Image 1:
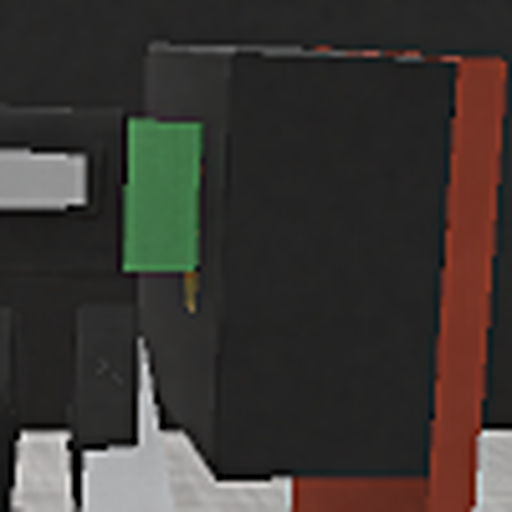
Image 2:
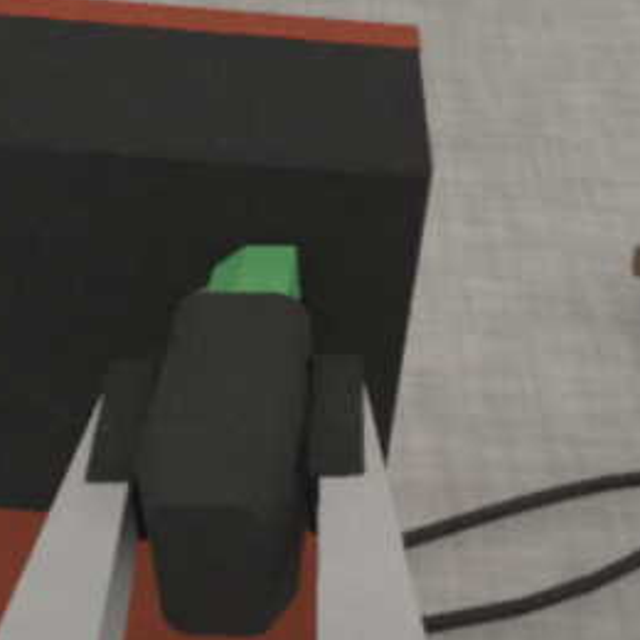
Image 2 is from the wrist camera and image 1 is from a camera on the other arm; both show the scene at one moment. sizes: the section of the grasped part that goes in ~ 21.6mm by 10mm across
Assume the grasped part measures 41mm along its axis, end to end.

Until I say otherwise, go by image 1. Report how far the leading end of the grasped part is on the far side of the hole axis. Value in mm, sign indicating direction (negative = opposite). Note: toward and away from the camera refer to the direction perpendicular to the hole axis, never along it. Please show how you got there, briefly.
Image 1: tip at [195, 198], hole at [192, 235]
Image 2: tip at [260, 318], hole at [220, 352]
Let g be the gap along the axis, d the offset away from image 1's camera, and s the offset downward in image 1
s ≈ -5.6 mm
In image 1 it looks -0.4 mm out along the axis: 0.98 g + 0.18 d = -0.4
In image 2 it looks 4.4 mm across the axis (right is positive): -0.99 d + 0.17 s = 4.4
Solving: g = 0.6 mm, d = -5.4 mm
Answer: -5.4

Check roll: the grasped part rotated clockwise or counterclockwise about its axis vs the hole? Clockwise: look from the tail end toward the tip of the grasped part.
Counterclockwise

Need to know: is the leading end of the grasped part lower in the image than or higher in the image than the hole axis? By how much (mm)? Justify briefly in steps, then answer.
Tip at [195, 198], hole at [192, 235]
Gap along the axis ≈ 0.6 mm
Pushed straight in, it lands at [199, 198]
Its miss has a component of 37.3 px toward the top of the picture
Scale that way ≈ 6.67 px/mm
Offset = 37.3 / 6.67 = 5.6 mm
Answer: 5.6 mm higher

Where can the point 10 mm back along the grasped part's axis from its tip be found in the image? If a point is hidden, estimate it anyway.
[128, 196]

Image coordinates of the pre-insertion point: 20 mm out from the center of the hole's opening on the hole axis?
[60, 233]

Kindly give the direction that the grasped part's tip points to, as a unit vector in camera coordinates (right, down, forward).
[1.00, 0.03, 0.09]

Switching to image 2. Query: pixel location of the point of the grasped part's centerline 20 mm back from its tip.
[239, 426]

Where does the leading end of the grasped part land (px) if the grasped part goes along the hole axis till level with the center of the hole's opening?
[260, 315]

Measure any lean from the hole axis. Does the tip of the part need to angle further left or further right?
Further left

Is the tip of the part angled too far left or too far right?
Too far right
